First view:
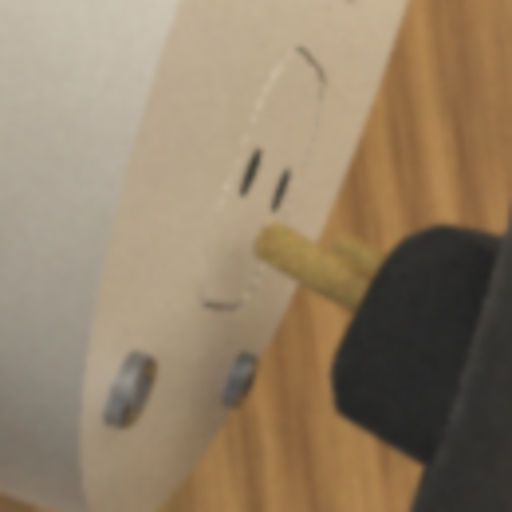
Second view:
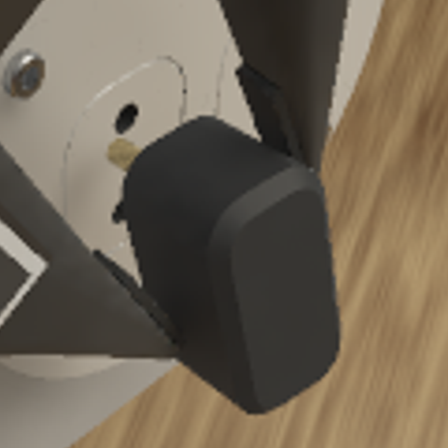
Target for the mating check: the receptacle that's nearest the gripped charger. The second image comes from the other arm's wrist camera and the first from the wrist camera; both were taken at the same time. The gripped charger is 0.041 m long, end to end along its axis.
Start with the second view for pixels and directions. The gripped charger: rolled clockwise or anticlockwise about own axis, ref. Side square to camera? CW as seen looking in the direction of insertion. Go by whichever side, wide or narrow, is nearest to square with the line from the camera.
Clockwise
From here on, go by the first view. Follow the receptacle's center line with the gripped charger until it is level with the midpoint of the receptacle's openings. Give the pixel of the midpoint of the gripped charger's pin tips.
x=251, y=225
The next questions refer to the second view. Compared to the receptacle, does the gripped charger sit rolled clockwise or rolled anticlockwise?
Anticlockwise
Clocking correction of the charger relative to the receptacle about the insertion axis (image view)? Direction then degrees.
CW 7 deg
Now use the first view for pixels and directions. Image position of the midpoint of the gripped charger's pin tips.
x=302, y=243
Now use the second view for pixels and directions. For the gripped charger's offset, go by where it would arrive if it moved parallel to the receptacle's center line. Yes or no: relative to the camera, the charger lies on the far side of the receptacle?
No
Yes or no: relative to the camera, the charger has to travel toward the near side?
No
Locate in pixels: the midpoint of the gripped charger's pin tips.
x=129, y=200
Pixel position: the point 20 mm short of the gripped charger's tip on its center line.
x=201, y=247
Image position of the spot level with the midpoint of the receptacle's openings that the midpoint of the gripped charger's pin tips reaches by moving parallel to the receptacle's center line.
x=103, y=182
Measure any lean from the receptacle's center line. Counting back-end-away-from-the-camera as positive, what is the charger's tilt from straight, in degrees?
-17 degrees
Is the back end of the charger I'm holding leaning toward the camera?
Yes.
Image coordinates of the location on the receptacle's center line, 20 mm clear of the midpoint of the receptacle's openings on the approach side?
x=212, y=225
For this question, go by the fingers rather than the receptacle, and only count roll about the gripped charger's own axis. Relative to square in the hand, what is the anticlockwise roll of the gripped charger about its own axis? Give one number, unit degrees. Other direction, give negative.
-26
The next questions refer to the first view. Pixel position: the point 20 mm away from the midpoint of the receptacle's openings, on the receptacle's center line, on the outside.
x=439, y=240
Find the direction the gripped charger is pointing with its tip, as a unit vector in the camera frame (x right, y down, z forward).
[-0.86, -0.42, 0.30]
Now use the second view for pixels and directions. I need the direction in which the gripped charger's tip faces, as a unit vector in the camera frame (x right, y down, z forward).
[-0.58, -0.54, 0.61]
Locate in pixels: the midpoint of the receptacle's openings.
x=124, y=165
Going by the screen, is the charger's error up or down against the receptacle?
The error is down on the screen.
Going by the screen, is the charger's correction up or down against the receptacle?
The correction is up on the screen.
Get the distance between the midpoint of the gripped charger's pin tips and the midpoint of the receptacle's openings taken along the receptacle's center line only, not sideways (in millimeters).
5.9 mm
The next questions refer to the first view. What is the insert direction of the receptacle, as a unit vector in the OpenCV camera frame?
[-0.95, -0.32, 0.03]
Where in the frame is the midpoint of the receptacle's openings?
x=266, y=182
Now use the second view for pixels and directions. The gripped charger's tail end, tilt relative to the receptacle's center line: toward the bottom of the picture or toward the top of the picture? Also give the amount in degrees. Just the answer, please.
Up, 1°
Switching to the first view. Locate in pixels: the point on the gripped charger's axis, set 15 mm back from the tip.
x=415, y=308
